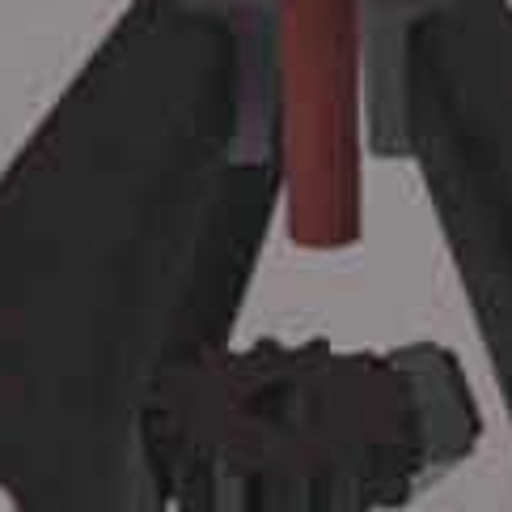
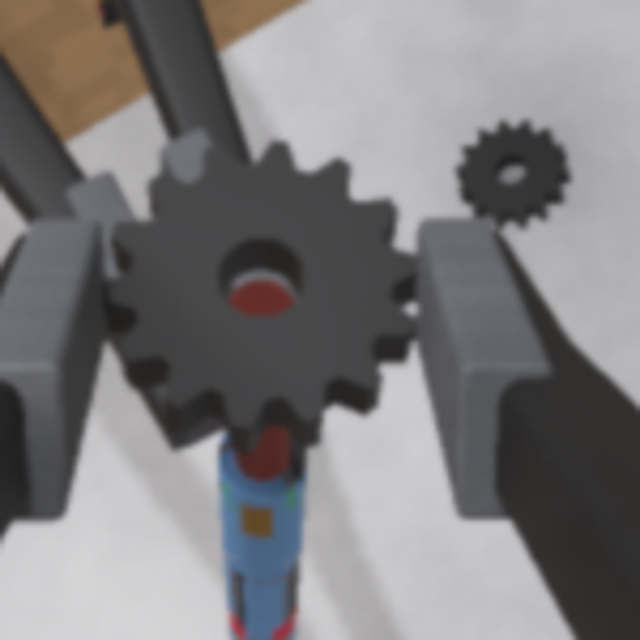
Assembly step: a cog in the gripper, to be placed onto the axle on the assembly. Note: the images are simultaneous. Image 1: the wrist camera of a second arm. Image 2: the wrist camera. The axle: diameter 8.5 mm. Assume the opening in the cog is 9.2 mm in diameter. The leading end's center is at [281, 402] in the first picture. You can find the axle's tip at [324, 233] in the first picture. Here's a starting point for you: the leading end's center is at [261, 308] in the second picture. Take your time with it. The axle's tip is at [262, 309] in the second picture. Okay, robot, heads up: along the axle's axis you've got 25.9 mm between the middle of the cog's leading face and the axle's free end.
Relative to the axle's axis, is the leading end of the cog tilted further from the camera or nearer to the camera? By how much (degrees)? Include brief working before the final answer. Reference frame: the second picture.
If it were straight, the cog would be seen about 25° from end-on
It's seen about 25° from end-on
Its rear end leans 25 - 25 = 0°
So: 0°

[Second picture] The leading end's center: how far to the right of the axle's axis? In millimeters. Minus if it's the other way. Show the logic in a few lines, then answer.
Leading end at [261, 308], axle at [262, 309]
Gap along the axis ≈ 25.9 mm
Pushed straight on, it lands at [261, 398]
Its miss has a component of 0.5 px to the left
Scale that way ≈ 8.07 px/mm
Offset = 0.5 / 8.07 = 0.1 mm
So: -0.1

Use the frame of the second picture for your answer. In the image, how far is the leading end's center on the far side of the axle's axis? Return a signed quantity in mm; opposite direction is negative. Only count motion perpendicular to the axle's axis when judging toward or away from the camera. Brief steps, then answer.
The second picture: leading end at [261, 308], axle at [262, 309]
The first picture: leading end at [281, 402], axle at [324, 233]
Let g be the gap along the axis, d the offset away from the second picture's camera, and s the offset to the right in the second picture
s ≈ -0.1 mm
In the second picture it looks 0.0 mm out along the axis: 0.42 g + 0.91 d = 0.0
In the first picture it looks 19.3 mm out along the axis: 0.91 g + 0.36 d - 0.18 s = 19.3
Solving: g = 25.9 mm, d = -12.0 mm
So: -12.0
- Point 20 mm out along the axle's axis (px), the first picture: [327, 402]
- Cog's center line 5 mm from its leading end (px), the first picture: [282, 441]
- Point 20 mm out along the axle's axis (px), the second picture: [261, 235]
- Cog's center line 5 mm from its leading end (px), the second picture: [261, 288]
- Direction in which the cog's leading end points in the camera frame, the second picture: [0.01, 0.48, 0.88]
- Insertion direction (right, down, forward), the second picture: [0.01, 0.48, 0.88]
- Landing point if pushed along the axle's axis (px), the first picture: [276, 195]

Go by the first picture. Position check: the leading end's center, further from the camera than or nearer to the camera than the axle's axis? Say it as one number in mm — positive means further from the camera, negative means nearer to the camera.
10.8
